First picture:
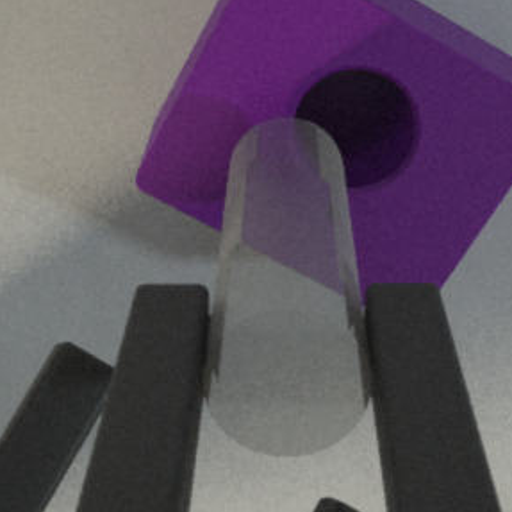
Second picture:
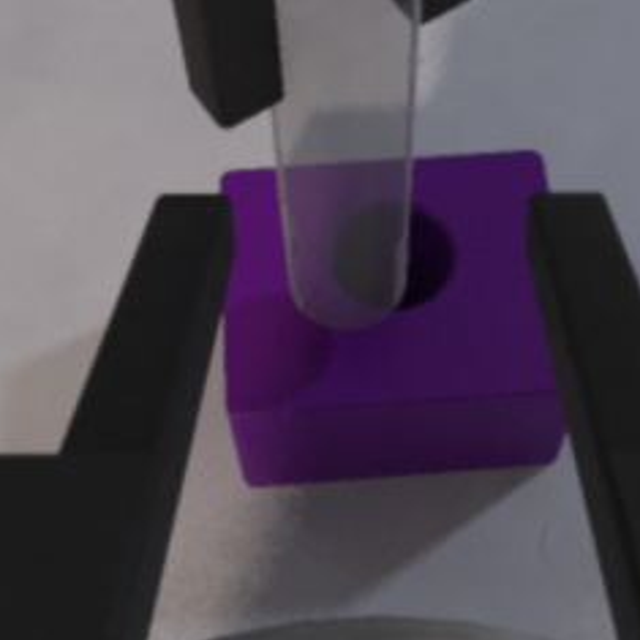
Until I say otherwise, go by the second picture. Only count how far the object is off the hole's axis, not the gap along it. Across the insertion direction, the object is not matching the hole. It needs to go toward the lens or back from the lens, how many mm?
Back from the lens, 12.8 mm.
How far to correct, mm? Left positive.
-9.3 mm
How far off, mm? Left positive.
9.3 mm
